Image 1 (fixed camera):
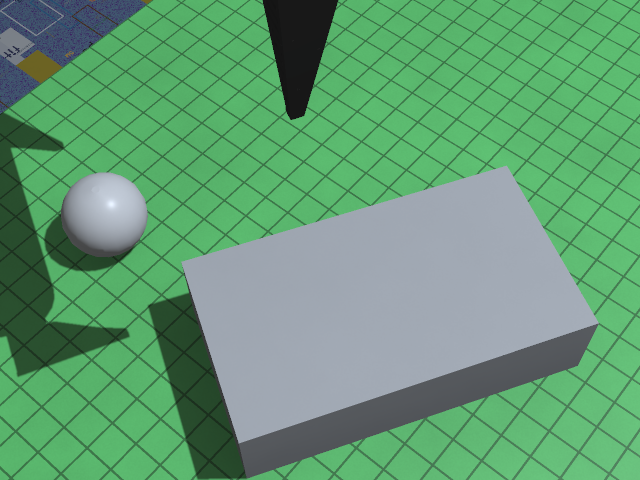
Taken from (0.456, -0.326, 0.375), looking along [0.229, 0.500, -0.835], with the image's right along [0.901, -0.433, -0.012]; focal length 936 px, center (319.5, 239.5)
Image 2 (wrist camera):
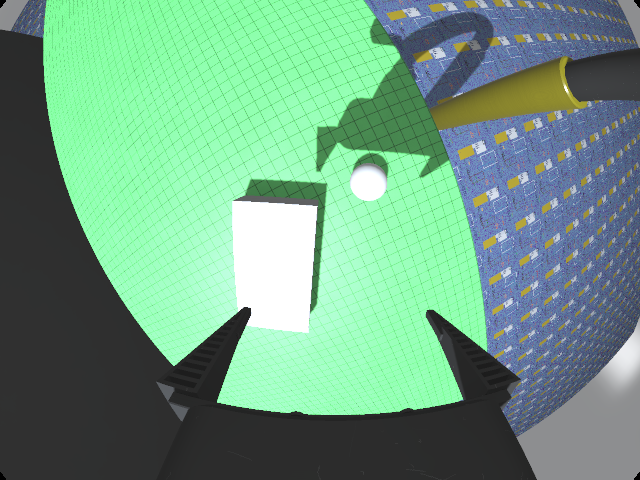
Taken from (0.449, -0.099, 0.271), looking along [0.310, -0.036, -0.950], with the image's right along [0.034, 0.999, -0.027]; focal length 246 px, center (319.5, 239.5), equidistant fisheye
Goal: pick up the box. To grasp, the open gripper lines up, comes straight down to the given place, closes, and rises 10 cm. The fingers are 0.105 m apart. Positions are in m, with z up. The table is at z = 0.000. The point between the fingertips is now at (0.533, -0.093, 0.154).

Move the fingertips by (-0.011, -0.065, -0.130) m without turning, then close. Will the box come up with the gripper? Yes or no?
Yes
